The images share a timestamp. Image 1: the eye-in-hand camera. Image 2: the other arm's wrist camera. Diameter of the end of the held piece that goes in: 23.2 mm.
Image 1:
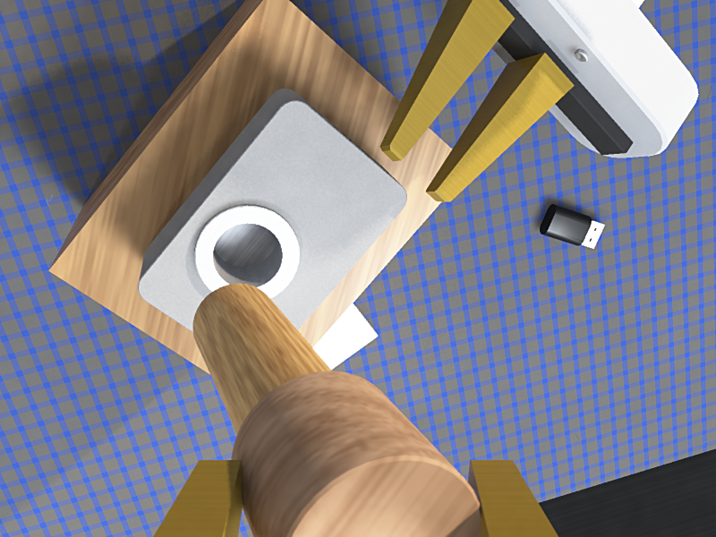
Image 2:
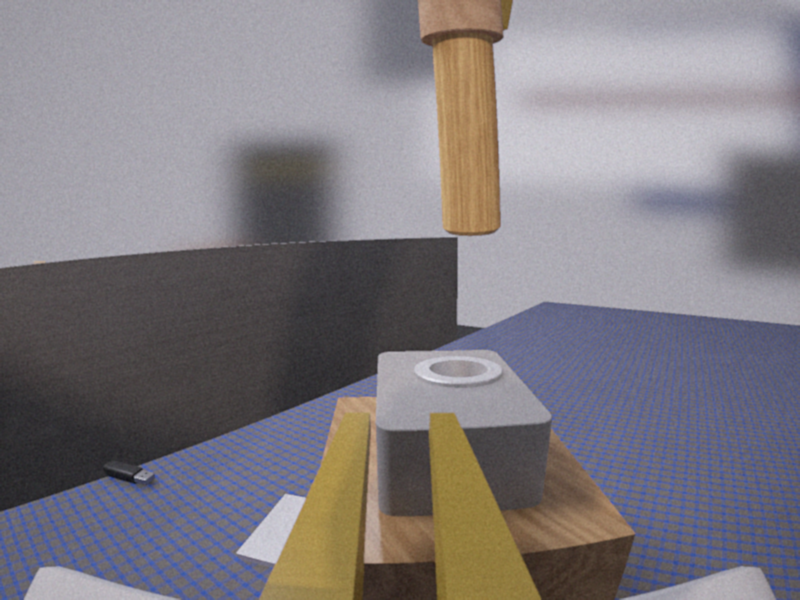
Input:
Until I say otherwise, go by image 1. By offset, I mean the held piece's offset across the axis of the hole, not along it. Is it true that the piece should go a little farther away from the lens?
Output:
Yes

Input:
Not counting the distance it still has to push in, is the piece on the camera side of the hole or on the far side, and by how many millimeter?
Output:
On the camera side, 0.9 mm.

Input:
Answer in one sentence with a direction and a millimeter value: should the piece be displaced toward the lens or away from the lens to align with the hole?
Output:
It should be displaced 0.9 mm away from the lens.

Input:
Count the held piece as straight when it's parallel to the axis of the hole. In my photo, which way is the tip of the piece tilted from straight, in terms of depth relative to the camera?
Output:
Away from the camera

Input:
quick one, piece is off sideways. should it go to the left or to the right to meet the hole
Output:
to the right

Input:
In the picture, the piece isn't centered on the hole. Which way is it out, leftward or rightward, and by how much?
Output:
Leftward, 6.8 mm

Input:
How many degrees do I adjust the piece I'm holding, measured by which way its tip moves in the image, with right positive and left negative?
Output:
9°
